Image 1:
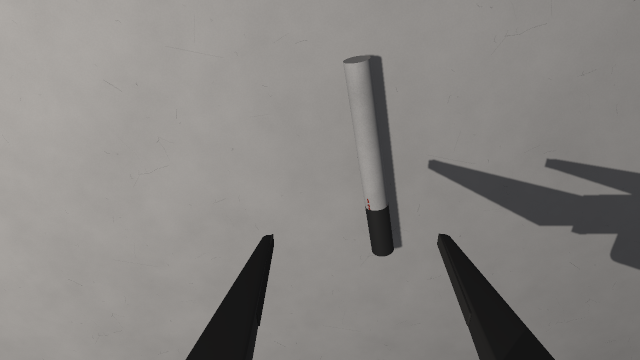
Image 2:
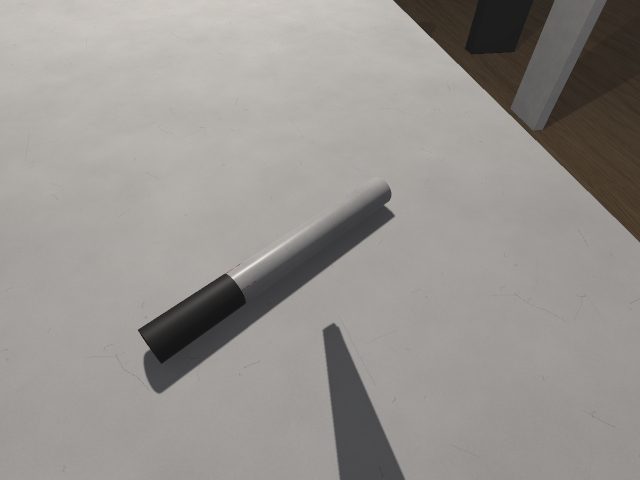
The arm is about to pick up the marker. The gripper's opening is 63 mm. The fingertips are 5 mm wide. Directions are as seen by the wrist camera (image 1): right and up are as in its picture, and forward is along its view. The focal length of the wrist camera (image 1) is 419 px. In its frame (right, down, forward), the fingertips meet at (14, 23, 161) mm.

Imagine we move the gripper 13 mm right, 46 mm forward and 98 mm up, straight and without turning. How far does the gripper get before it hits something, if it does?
All the way

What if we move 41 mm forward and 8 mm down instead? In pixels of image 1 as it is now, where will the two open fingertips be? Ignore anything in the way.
(283, 244) and (413, 243)

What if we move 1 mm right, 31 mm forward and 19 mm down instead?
(282, 270) and (419, 270)

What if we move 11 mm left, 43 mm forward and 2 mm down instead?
(262, 231) and (390, 231)

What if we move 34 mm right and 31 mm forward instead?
(356, 229) and (494, 229)
